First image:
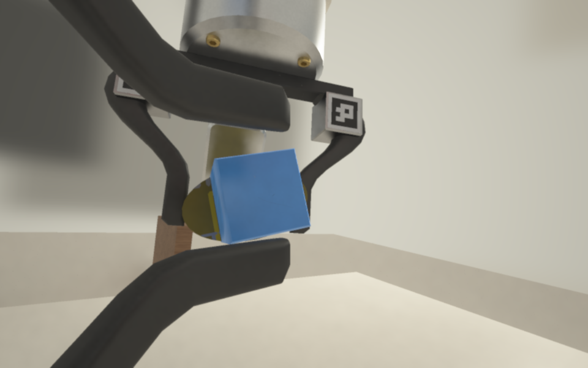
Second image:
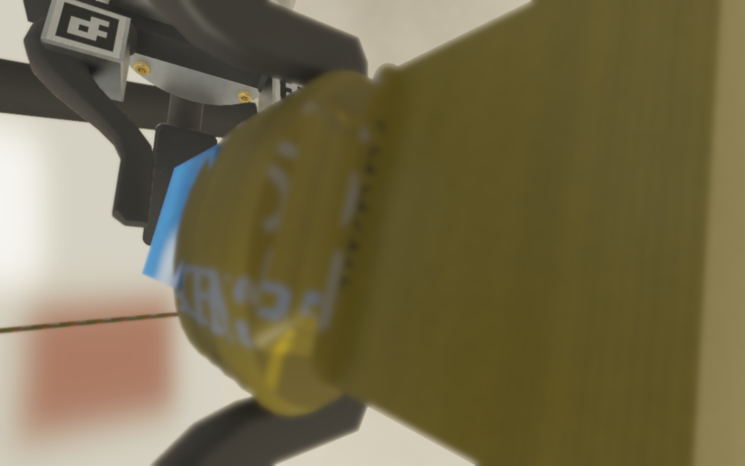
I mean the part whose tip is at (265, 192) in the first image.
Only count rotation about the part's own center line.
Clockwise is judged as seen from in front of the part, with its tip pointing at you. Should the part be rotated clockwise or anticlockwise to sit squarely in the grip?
clockwise

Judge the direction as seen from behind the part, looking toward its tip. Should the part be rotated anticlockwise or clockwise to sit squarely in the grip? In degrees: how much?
anticlockwise, 15.4 degrees

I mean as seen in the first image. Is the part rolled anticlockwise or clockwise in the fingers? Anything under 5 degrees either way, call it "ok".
anticlockwise

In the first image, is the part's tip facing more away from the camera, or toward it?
toward

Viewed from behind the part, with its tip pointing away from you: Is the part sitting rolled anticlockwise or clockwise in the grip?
clockwise

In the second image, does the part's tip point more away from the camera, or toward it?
away
